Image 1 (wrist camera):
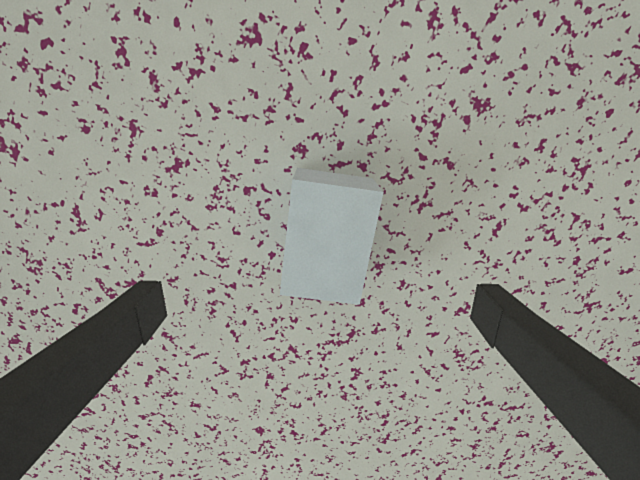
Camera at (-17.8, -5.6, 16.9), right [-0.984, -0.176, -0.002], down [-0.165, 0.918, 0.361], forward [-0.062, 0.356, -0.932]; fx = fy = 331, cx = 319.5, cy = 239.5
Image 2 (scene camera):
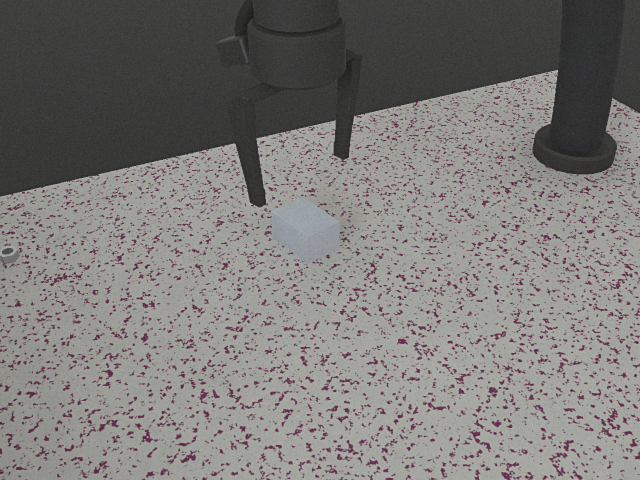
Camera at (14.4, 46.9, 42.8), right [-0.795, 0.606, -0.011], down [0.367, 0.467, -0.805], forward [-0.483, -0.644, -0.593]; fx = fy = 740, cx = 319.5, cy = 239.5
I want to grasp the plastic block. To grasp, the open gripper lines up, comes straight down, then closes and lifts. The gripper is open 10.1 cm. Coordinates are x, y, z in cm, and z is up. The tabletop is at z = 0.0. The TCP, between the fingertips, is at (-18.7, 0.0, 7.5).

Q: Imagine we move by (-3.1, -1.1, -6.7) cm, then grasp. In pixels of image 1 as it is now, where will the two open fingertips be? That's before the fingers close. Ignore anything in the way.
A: (283, 221) and (481, 223)

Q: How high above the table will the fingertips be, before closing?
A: 0.8 cm

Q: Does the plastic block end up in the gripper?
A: Yes.
